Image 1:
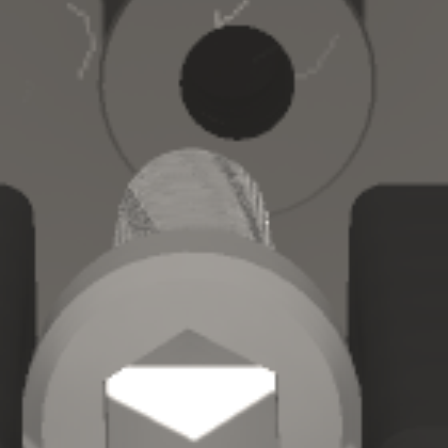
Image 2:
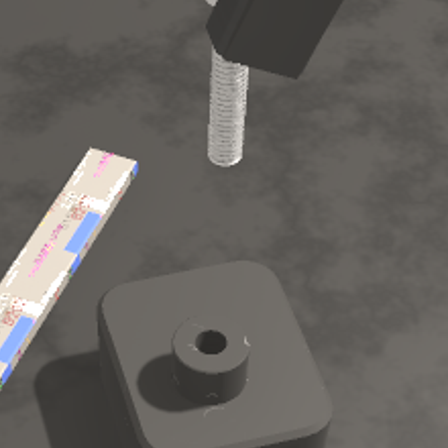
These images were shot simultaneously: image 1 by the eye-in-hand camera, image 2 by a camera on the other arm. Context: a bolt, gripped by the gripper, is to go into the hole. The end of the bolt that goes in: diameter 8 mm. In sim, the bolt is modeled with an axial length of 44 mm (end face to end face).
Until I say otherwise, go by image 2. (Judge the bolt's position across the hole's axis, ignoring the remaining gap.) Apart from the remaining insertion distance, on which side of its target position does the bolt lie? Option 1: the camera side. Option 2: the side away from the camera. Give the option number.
1
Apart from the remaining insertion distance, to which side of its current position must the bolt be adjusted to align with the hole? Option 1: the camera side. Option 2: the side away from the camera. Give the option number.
2
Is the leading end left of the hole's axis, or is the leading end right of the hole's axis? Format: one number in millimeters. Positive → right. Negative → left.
0.8
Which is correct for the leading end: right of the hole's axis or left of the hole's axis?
right
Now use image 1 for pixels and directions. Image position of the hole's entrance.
[237, 82]
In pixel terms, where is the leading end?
[192, 220]
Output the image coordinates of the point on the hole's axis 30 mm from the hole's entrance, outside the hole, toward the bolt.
[245, 134]
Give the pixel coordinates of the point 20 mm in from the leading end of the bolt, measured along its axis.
[192, 294]
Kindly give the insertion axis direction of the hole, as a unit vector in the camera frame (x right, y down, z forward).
[0.00, -0.01, 1.00]
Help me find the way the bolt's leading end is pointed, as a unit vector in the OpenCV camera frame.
[0.00, -0.01, 1.00]
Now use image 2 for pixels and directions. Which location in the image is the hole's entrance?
[210, 342]
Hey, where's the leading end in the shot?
[224, 155]
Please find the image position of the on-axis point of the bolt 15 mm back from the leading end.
[228, 96]
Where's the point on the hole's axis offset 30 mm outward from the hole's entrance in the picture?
[215, 260]
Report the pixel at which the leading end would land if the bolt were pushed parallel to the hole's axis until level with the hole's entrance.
[213, 352]
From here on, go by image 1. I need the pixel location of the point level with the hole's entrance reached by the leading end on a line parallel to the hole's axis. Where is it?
[192, 79]
